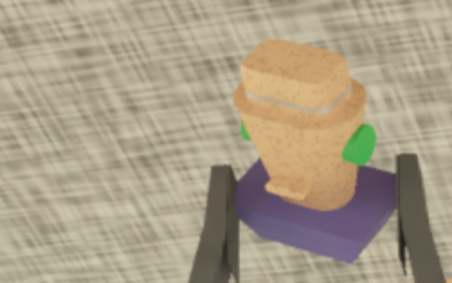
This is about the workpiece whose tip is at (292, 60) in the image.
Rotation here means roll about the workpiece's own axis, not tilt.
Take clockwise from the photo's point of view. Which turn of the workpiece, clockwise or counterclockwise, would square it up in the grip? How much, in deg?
counterclockwise, 27°
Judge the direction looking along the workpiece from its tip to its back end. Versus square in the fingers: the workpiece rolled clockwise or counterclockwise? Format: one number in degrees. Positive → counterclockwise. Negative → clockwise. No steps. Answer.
-27
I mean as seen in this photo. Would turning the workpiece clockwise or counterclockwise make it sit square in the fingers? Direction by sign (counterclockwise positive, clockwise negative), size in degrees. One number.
27
